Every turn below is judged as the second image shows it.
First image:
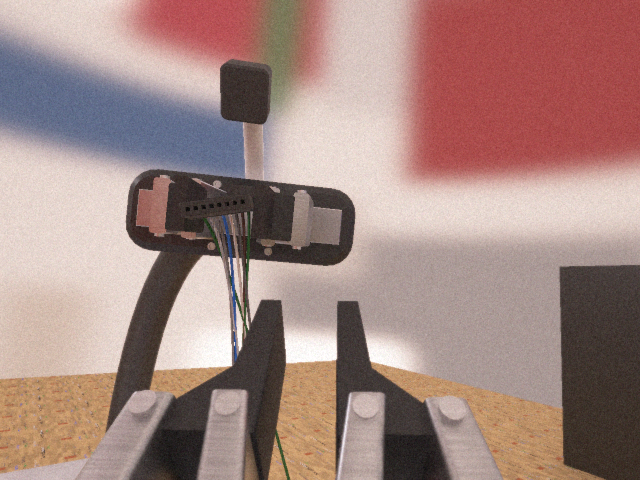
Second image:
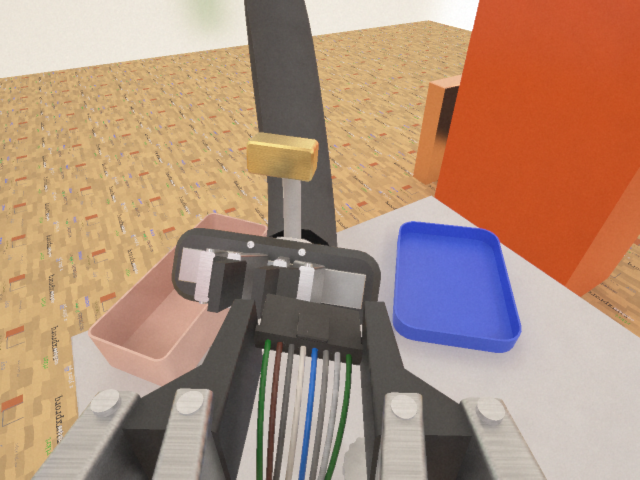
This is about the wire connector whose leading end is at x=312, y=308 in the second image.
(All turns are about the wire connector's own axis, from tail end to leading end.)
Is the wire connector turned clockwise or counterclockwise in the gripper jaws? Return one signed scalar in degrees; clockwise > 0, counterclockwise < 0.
14

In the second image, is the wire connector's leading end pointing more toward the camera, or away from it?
away

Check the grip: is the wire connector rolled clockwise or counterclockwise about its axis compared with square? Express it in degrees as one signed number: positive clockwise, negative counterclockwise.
14
